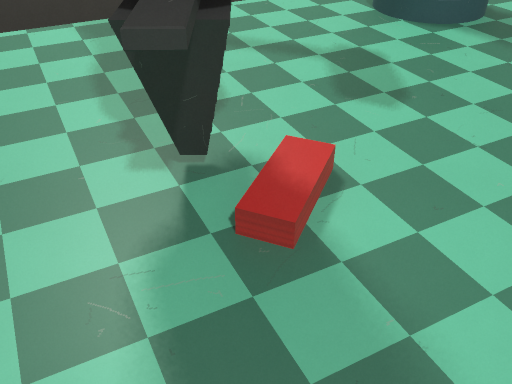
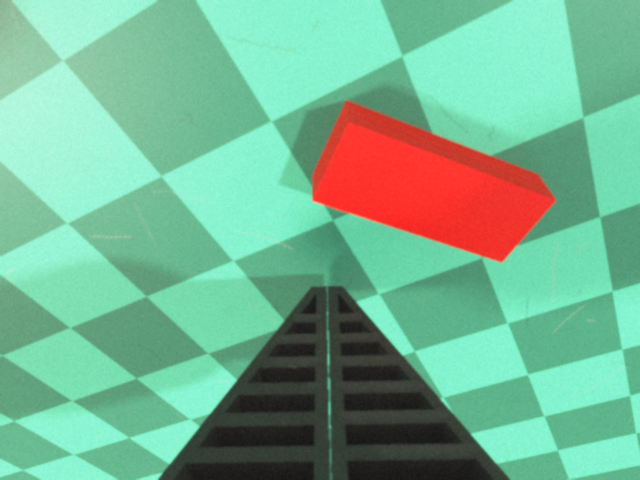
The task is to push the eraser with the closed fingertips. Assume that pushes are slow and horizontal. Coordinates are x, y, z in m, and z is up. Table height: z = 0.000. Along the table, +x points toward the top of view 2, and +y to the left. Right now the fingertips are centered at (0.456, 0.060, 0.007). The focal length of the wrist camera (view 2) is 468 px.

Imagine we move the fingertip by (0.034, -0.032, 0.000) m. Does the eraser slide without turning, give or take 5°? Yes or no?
No

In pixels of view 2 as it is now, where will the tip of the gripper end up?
(458, 205)

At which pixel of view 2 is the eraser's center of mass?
(429, 187)

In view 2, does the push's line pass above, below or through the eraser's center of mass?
Below it

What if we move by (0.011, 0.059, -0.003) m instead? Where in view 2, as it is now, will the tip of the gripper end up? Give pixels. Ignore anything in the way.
(119, 267)

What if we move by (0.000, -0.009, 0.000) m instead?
(357, 299)

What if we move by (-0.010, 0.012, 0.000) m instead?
(286, 323)
